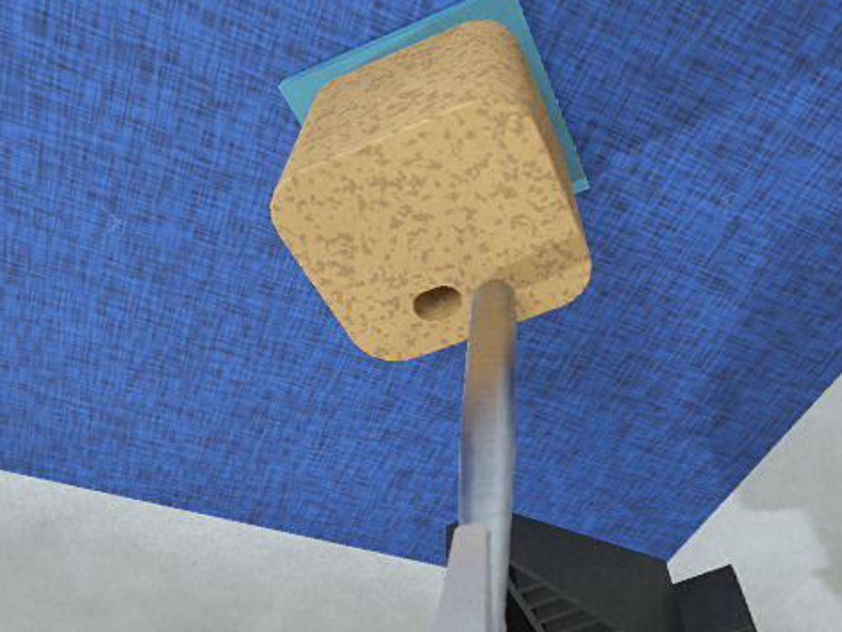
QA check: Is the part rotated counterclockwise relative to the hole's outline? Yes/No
No

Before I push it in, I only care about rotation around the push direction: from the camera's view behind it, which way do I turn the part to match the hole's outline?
Counterclockwise

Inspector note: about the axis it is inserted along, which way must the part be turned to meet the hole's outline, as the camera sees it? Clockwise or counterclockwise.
counterclockwise

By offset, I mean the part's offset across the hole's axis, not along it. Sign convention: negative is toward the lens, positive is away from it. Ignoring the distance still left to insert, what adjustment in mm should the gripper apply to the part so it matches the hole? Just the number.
5.0

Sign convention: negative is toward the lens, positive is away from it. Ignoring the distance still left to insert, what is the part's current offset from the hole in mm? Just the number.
-5.0

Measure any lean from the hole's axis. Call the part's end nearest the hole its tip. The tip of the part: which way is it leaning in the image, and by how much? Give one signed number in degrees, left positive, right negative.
-3°

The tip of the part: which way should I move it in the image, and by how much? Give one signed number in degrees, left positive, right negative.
3°

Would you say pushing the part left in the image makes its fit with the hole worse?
No

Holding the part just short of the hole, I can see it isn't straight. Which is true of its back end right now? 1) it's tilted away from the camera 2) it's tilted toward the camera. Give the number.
2

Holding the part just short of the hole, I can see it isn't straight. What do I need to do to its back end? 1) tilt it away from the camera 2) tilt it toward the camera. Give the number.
1

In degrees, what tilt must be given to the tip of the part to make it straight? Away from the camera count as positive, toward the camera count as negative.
-2°
